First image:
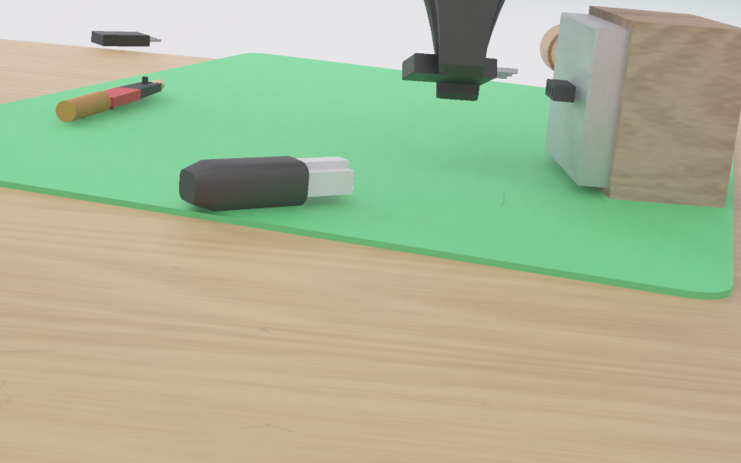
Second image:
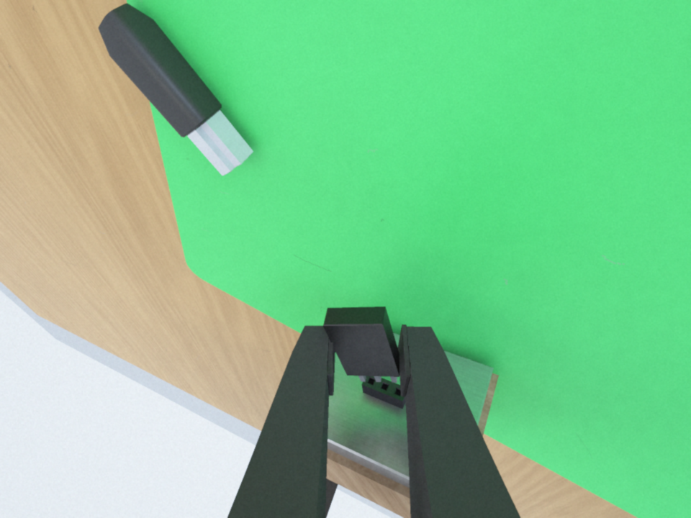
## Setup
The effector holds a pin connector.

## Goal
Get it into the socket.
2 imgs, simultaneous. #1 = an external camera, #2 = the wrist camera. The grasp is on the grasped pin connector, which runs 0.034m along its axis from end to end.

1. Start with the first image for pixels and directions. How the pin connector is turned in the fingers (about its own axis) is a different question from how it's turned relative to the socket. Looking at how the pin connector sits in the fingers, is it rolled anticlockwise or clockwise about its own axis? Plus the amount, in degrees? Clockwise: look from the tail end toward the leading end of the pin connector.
clockwise, 9°
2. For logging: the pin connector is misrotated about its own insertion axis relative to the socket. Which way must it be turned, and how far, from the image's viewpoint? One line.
clockwise 17 degrees
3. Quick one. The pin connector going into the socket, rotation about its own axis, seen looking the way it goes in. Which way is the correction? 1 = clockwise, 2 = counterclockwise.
1
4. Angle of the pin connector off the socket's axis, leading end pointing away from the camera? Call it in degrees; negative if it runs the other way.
10
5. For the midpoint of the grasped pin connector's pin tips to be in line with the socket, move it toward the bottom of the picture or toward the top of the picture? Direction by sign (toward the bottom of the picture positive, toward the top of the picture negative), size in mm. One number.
4.0
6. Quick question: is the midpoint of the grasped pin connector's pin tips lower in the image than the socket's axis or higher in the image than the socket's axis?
higher
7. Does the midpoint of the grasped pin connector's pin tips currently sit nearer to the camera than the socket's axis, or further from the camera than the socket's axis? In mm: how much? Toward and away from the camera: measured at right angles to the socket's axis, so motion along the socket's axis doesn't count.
nearer, 0.4 mm
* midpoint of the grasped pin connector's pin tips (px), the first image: (511,73)
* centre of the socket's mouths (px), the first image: (549,89)
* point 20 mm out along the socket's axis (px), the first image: (488,84)
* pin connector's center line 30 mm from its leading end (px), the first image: (421,67)
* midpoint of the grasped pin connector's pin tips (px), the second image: (378,379)
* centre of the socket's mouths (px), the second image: (384,386)
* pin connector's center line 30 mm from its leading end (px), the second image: (357,325)
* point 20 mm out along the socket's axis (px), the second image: (382,358)
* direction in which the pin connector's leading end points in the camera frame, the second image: [0.25, 0.69, 0.68]
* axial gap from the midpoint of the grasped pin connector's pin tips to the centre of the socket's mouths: 12.8 mm
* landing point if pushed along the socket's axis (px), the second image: (380,396)
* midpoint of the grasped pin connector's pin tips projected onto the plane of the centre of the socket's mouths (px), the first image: (551,77)
